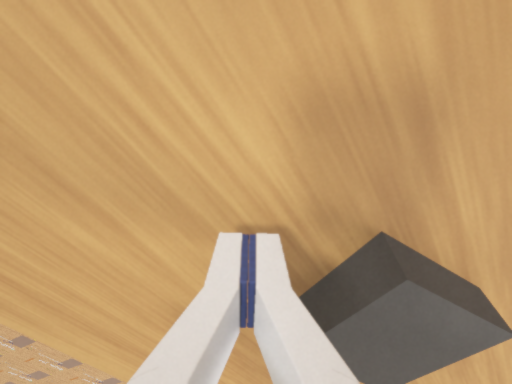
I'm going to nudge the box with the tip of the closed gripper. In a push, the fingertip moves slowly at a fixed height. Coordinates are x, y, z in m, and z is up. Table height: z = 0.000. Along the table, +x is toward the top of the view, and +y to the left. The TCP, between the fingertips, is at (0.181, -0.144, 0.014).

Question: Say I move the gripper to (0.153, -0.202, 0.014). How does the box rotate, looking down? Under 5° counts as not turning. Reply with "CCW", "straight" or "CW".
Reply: CW
